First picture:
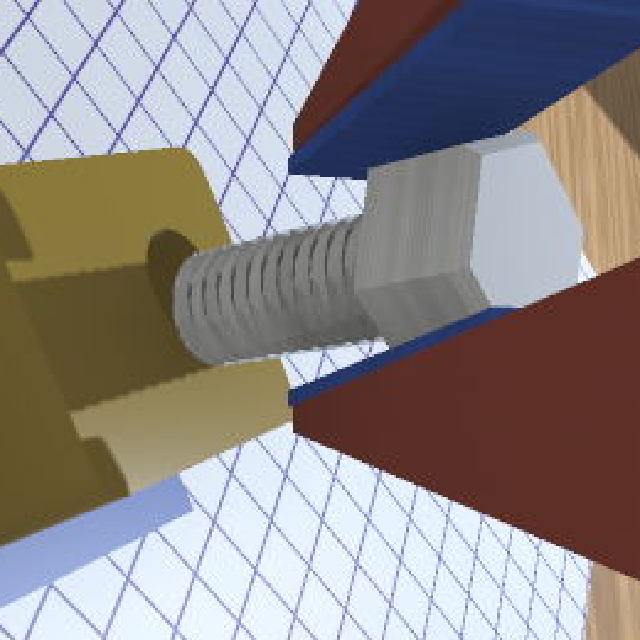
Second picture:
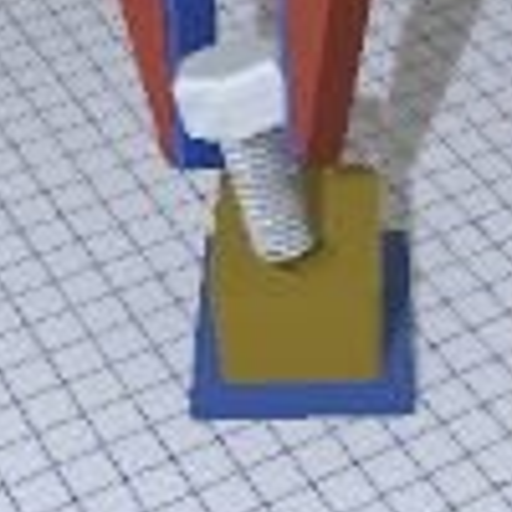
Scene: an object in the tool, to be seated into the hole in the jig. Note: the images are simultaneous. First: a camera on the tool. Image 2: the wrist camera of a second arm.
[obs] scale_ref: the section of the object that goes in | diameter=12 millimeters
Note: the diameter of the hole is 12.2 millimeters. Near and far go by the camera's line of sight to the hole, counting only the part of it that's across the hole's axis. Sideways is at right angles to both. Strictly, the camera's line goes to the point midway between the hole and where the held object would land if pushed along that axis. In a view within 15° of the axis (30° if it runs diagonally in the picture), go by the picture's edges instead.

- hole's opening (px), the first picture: (185, 285)
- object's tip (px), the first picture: (210, 309)
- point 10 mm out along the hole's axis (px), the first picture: (263, 246)
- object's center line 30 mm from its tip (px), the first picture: (457, 261)
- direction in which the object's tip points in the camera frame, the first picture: [-0.71, 0.00, 0.71]
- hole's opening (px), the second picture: (303, 251)
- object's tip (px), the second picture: (285, 244)
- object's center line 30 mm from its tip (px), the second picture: (238, 96)
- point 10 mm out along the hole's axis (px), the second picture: (299, 210)
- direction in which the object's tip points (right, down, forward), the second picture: [0.17, 0.77, 0.62]
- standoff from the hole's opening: 1.7 mm
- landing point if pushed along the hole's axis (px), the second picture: (286, 251)
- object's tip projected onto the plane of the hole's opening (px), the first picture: (197, 315)

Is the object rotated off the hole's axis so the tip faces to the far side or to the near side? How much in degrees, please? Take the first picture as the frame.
far side, 13.0 degrees

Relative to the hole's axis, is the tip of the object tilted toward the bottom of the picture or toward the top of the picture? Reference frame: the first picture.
up

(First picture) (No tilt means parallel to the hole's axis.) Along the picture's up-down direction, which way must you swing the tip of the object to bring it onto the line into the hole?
Downward
